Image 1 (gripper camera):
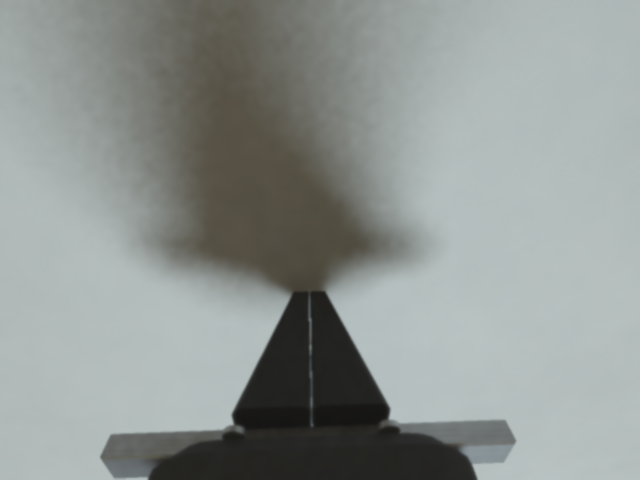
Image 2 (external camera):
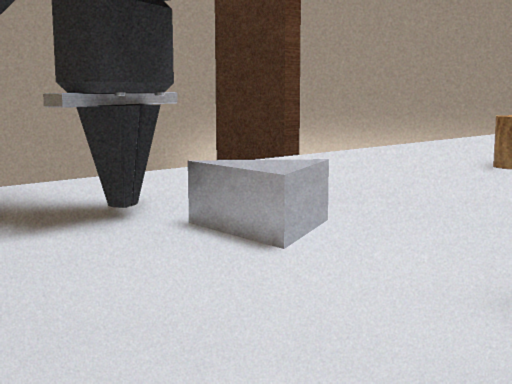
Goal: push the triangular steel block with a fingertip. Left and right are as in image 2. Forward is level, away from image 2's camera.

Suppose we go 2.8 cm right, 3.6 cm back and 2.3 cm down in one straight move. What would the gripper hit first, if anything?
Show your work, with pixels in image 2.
Path of the gripper's tip: [123, 206] to [172, 271]
Height above the table: 0.5 cm to -1.8 cm
After 1.3 cm, a finger hits the table at [127, 220].
Answer: The table
